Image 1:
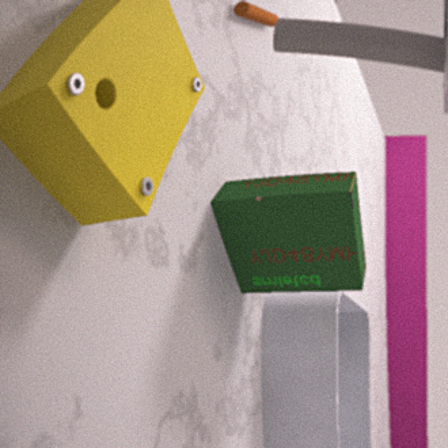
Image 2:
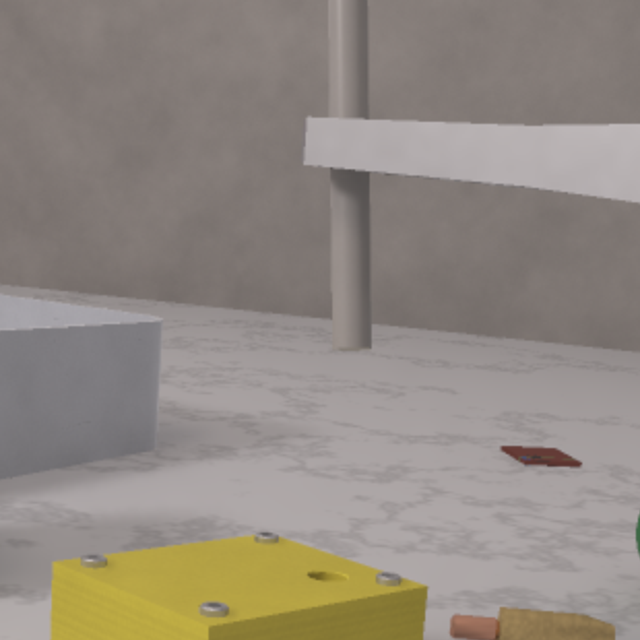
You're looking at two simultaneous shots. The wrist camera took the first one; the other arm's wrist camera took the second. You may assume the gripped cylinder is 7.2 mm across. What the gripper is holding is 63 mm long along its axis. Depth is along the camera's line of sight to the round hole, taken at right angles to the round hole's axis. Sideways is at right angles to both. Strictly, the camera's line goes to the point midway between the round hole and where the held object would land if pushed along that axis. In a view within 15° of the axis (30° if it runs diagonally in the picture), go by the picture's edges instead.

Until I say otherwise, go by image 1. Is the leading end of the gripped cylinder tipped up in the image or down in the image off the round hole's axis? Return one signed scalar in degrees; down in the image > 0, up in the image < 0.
-11
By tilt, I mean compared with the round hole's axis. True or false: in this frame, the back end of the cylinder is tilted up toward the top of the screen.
False
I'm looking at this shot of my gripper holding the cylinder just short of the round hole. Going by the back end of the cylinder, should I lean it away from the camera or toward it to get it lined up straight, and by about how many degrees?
Toward the camera, 2°
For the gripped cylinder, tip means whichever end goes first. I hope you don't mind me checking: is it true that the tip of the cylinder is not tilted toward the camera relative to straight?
No
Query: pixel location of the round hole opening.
(106, 93)
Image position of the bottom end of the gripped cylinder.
(278, 35)
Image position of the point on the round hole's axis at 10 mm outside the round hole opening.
(138, 83)
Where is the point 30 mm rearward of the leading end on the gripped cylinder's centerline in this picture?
(430, 52)
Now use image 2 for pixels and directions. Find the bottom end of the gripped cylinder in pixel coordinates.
(352, 349)
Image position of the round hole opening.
(327, 575)
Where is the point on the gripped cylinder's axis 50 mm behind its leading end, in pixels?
(348, 72)
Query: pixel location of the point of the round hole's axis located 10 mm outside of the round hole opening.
(331, 525)
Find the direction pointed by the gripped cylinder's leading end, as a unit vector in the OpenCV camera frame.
[0.01, 1.00, 0.06]
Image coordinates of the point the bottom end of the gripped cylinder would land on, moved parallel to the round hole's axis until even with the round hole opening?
(333, 581)
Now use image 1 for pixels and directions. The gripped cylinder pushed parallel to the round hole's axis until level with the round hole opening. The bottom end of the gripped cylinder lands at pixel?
(103, 78)
